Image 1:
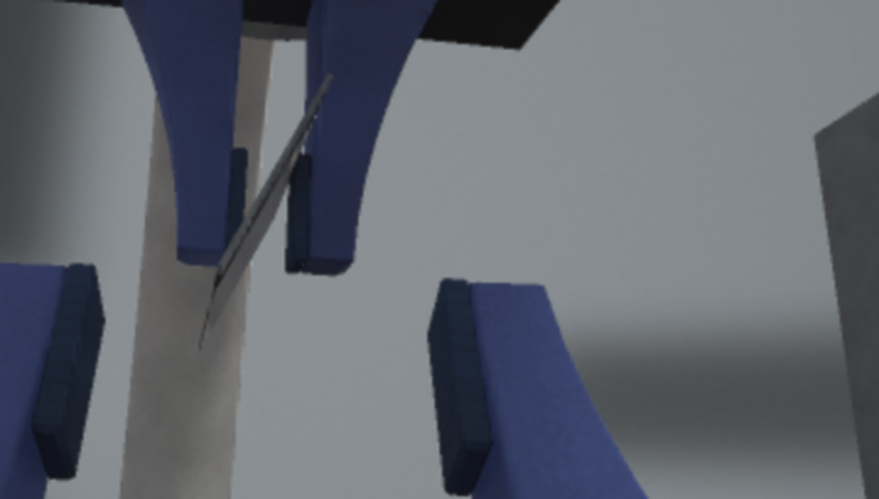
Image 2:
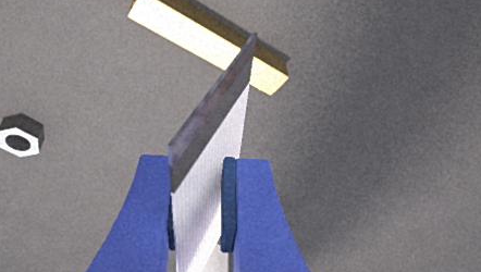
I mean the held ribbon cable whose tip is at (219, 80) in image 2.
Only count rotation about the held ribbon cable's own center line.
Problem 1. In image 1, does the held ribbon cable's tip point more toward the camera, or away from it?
toward
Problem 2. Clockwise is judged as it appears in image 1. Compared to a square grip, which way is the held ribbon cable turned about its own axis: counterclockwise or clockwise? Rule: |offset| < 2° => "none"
clockwise
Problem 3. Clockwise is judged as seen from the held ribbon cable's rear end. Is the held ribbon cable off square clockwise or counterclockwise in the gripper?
counterclockwise
